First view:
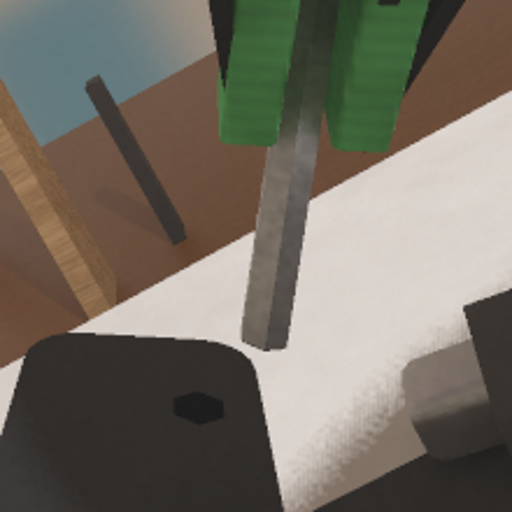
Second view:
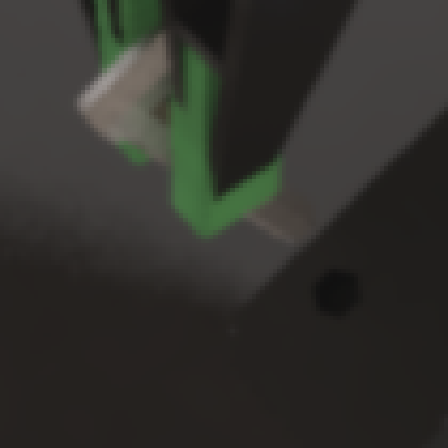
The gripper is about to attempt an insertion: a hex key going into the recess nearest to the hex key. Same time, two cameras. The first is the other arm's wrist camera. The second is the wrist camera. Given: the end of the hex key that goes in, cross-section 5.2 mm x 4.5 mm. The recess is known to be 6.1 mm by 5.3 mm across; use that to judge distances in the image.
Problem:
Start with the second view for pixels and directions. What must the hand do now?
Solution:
Swing the hex key's tail end 5 deg right, pivoting on its tip. Twist it 4 deg counterclockwise, as seen from its tail end. Move the hex key 2 mm right and 6 mm down in the image. Then push it straight in.
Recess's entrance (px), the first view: [198, 407]
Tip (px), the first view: [262, 341]
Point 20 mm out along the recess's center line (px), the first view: [210, 225]
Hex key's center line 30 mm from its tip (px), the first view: [307, 47]
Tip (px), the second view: [295, 220]
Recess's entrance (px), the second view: [336, 293]
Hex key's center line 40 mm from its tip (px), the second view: [112, 98]
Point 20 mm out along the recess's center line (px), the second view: [279, 251]
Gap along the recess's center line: 9 mm
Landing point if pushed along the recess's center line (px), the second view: [321, 241]
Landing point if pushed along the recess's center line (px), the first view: [256, 426]
